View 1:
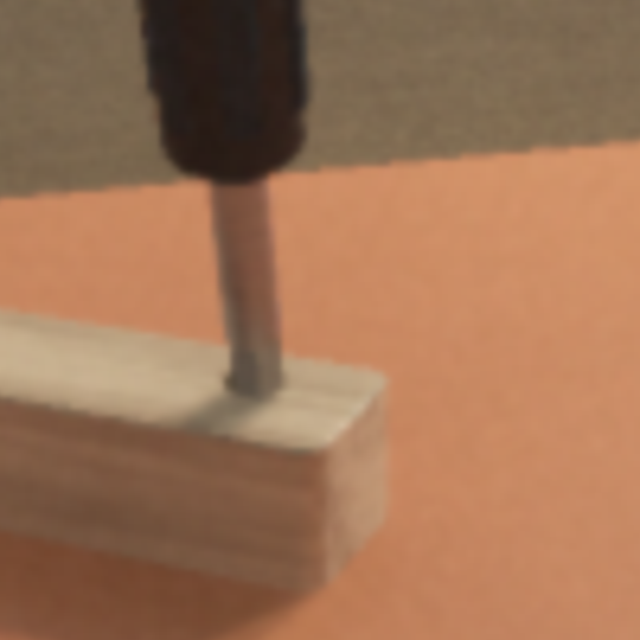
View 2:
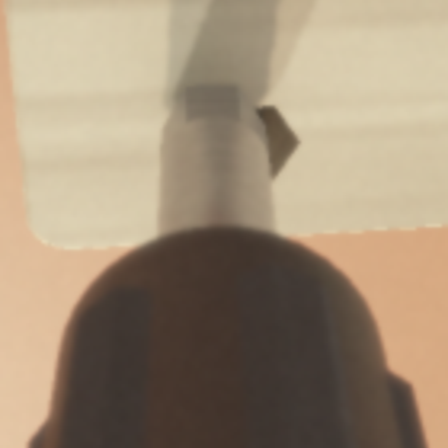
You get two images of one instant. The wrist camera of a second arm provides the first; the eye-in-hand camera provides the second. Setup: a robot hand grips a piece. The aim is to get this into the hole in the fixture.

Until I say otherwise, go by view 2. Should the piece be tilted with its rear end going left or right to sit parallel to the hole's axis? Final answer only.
right
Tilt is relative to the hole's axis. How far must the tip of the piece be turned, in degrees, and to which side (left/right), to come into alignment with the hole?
2 degrees, left
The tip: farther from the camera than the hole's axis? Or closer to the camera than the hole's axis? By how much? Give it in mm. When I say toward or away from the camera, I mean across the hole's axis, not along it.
closer, 3.5 mm
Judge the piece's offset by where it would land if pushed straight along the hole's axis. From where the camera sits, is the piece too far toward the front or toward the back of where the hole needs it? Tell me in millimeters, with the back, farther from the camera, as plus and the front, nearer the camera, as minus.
-3.5 mm
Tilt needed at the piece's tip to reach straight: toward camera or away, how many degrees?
Toward, 14°
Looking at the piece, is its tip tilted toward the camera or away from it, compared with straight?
away
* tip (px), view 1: [258, 384]
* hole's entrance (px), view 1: [248, 379]
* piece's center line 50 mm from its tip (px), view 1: [230, 106]
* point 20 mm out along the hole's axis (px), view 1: [243, 260]
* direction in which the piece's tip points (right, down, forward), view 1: [0.07, 0.73, 0.68]
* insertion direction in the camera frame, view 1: [0.03, 0.88, 0.48]
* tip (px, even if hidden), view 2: [213, 125]
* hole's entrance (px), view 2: [248, 145]
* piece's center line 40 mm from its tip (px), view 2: [220, 341]
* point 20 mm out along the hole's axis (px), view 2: [274, 289]
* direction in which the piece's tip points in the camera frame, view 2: [-0.02, -0.38, 0.92]
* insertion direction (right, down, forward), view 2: [-0.09, -0.59, 0.80]
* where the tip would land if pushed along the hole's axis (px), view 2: [212, 118]
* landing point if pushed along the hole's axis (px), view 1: [258, 391]
